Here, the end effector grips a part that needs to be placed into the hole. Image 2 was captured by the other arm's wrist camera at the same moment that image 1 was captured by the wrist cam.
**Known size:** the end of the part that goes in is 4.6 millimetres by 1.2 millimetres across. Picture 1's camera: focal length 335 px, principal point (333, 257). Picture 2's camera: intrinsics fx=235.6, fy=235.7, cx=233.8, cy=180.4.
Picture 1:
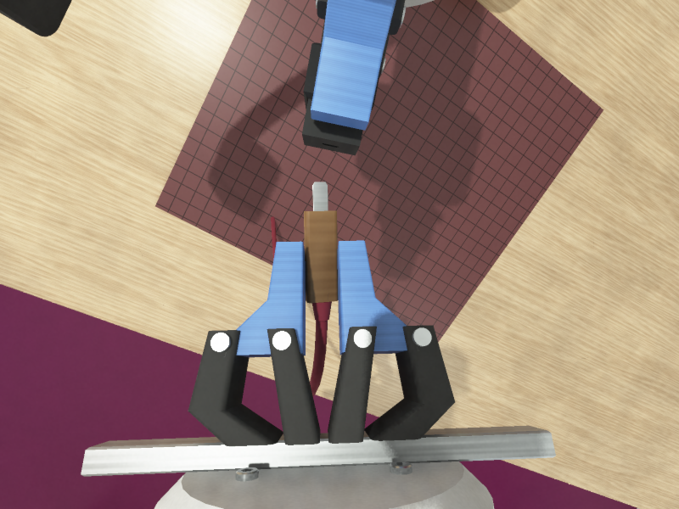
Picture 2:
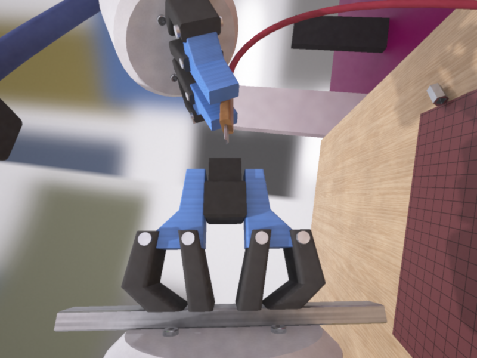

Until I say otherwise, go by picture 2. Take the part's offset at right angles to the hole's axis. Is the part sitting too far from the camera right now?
No

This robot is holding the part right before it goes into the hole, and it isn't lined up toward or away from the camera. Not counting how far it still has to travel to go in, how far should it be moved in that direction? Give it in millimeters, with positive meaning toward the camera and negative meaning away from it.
-1.1 mm

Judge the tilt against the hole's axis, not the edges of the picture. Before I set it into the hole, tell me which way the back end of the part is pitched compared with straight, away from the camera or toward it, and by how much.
Away from the camera by 11.8°

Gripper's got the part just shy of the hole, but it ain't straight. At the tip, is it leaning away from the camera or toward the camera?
Toward

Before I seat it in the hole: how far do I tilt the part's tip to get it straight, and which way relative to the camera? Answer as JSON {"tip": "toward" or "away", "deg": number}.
{"tip": "away", "deg": 11.8}
